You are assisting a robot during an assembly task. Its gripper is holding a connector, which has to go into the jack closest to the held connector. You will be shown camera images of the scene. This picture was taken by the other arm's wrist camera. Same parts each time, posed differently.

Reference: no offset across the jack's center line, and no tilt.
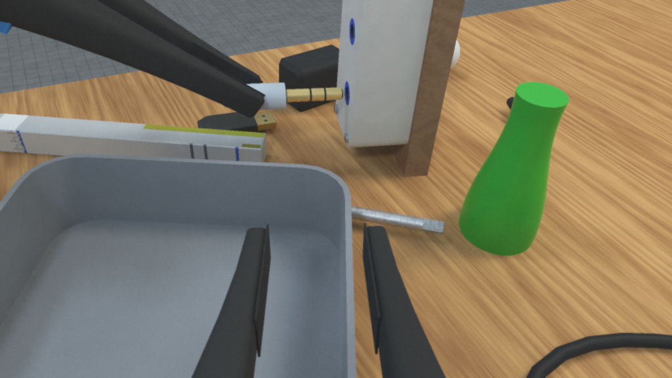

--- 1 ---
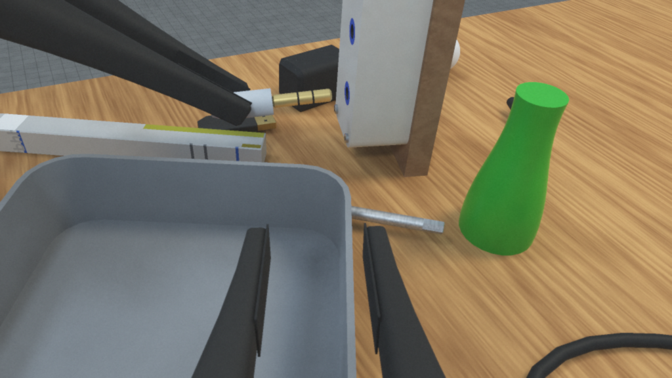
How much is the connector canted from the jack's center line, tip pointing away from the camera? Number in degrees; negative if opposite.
-4
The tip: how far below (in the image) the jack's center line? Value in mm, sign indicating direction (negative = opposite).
+0.5
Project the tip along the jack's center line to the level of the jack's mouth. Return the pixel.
[349, 94]

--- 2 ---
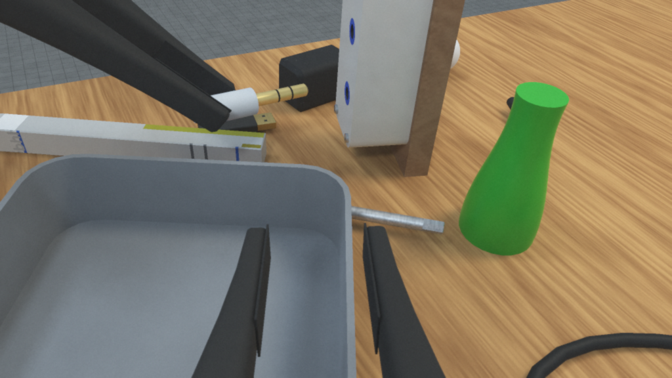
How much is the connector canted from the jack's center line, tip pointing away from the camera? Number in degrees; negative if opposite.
+20
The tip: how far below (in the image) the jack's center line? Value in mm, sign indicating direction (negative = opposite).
-2.8
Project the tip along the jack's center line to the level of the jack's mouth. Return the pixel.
[345, 87]

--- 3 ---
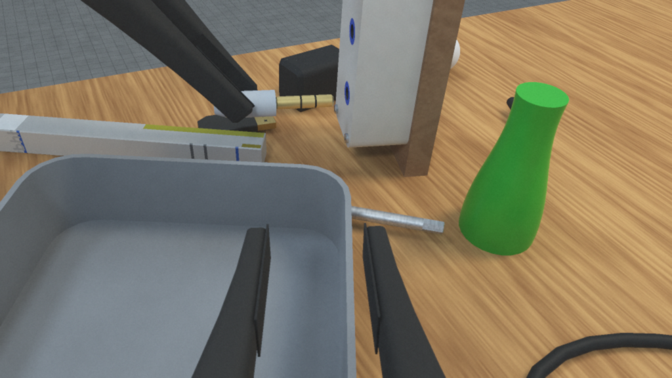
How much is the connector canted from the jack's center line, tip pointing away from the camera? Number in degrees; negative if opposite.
0
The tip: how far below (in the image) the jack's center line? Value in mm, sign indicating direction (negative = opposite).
+3.4
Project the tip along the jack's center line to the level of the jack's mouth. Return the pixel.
[347, 100]

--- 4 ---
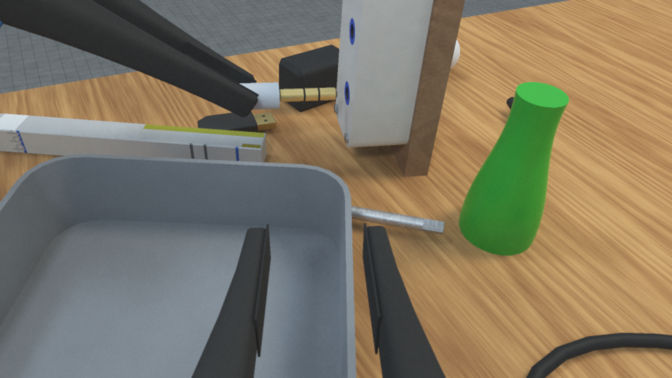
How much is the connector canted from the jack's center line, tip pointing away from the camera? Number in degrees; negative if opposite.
0
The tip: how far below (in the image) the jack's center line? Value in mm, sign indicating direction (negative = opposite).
0.0
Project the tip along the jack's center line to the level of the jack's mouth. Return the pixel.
[347, 93]

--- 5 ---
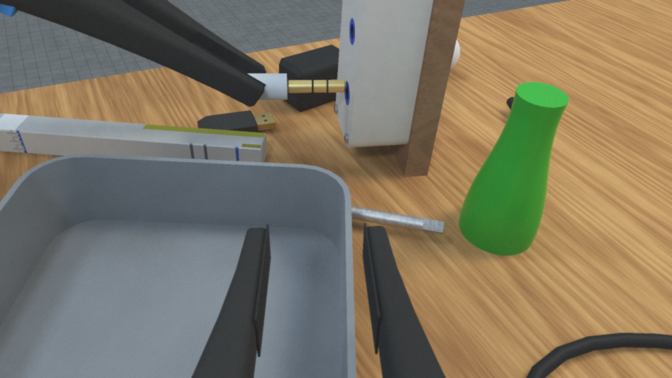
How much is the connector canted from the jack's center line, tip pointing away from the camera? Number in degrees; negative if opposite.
-6
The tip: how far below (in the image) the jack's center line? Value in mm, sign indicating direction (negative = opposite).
-3.7
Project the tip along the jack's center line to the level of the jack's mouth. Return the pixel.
[347, 86]

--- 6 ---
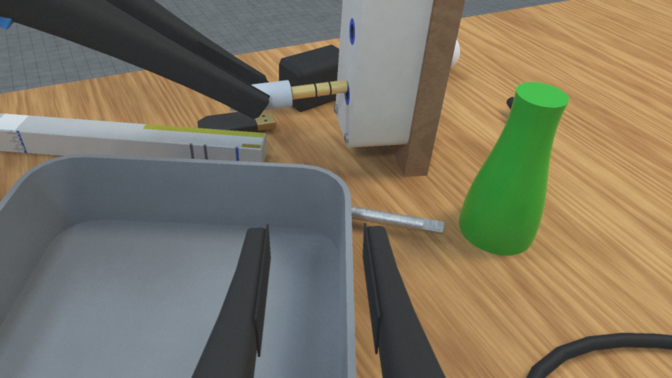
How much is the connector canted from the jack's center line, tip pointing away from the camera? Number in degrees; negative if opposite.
+2
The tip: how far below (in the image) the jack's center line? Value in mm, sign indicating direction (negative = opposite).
-3.7
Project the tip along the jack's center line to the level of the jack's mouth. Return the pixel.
[347, 86]

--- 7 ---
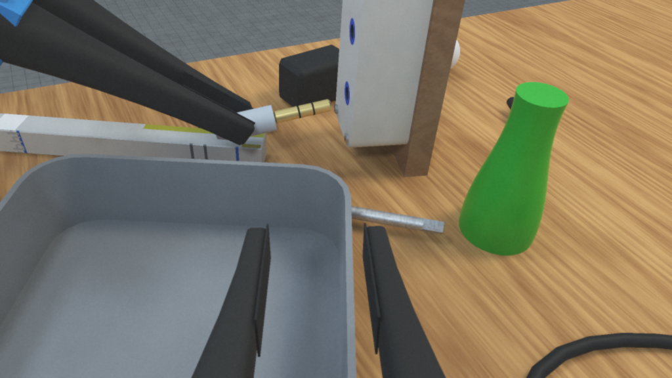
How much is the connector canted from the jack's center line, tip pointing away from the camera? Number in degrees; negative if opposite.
-3
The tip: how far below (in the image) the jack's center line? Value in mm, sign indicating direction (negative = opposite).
+5.5
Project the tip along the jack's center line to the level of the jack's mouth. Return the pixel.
[347, 104]
